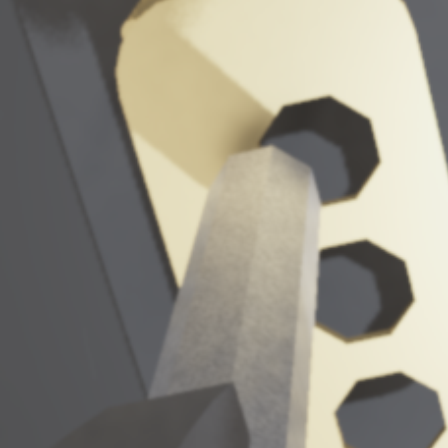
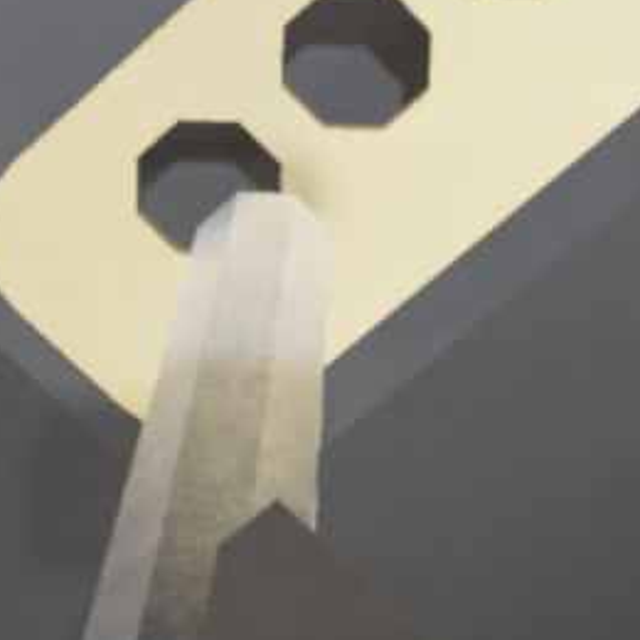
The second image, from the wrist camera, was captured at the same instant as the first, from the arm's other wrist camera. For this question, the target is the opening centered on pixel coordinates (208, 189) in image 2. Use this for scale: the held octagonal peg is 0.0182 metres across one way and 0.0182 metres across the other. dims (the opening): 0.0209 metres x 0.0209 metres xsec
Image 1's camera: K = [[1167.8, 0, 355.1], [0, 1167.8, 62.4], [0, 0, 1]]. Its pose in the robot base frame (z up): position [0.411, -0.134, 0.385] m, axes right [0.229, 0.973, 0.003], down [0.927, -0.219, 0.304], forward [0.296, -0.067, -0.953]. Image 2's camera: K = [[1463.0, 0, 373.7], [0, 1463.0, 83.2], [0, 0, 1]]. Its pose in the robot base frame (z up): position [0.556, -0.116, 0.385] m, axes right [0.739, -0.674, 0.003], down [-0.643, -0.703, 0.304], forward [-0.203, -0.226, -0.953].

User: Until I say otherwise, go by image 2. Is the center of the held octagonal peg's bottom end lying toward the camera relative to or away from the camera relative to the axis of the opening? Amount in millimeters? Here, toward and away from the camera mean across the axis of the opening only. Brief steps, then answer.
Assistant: Image 2: tip at (264, 254), opening at (208, 189)
Image 1: tip at (264, 198), opening at (320, 153)
Let g be the gap along the axis, d the offset away from image 2's camera, and s the offset to the right in image 2
s ≈ 9.7 mm
In image 2 it looks 6.7 mm out along the axis: 0.38 g + 0.92 d - 0.05 s = 6.7
In image 1 it looks 8.5 mm out along the axis: 0.38 g - 0.57 d + 0.73 s = 8.5
Solving: g = 9.5 mm, d = 3.9 mm
Answer: Away, 3.9 mm
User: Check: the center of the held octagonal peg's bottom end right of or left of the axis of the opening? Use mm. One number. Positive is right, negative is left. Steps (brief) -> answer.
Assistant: Tip at (264, 254), opening at (208, 189)
Gap along the axis ≈ 9.5 mm
Pushed straight in, it lands at (269, 227)
Its miss has a component of 67.5 px right
Scale that way ≈ 6.99 px/mm
Offset = 67.5 / 6.99 = 9.7 mm
Answer: 9.7
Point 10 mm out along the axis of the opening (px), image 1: (318, 175)
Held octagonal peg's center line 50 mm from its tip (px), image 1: (237, 355)
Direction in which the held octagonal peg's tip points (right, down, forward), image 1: [0.00, -0.30, 0.95]
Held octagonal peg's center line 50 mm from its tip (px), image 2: (232, 452)
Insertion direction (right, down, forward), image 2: [0.00, -0.30, 0.95]
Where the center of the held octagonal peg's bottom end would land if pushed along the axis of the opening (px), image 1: (268, 176)
